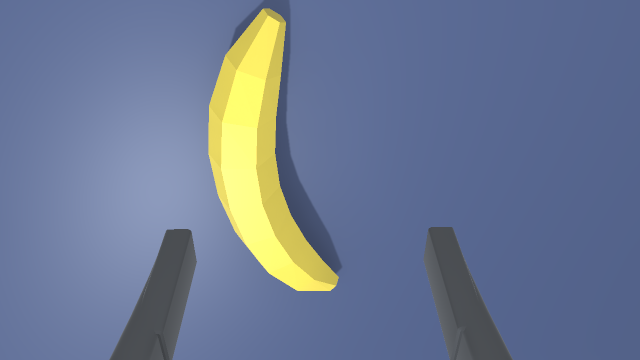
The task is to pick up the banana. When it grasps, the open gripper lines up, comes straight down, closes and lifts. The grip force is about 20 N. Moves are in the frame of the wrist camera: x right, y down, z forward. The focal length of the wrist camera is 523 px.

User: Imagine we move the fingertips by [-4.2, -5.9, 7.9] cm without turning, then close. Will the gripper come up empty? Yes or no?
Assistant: No

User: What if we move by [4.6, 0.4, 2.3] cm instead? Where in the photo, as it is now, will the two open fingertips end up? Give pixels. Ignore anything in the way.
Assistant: [356, 249] and [553, 248]

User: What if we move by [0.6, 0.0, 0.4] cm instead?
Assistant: [218, 244] and [442, 242]

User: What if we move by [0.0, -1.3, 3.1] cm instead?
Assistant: [217, 194] and [406, 192]

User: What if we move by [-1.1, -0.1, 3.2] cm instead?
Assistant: [185, 231] and [374, 230]

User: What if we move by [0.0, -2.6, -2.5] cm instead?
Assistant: [167, 143] and [447, 142]

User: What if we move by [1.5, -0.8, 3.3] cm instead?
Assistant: [263, 210] and [450, 208]

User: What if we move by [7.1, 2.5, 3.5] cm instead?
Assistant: [429, 306] and [613, 304]

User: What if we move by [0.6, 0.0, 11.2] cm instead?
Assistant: [262, 216] and [391, 215]
